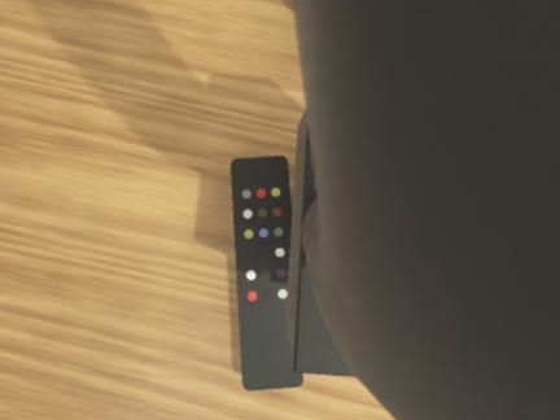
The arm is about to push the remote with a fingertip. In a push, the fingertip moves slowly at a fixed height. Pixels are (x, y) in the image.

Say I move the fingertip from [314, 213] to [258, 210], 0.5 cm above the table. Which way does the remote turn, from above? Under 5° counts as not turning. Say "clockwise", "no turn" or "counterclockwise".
counterclockwise
